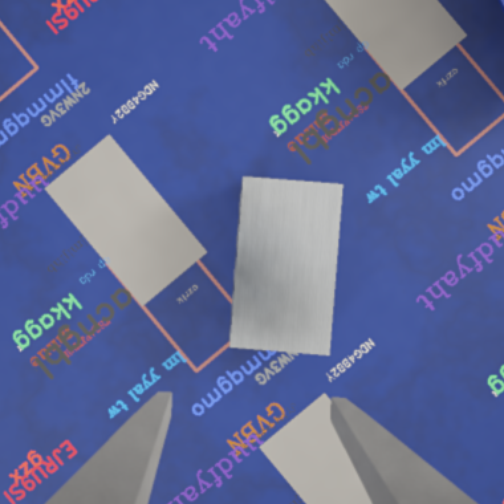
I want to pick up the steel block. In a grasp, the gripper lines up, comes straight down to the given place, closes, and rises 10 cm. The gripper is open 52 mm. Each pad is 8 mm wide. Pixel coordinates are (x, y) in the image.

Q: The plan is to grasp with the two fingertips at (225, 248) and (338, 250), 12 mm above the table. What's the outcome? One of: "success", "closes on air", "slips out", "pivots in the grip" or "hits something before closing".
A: success
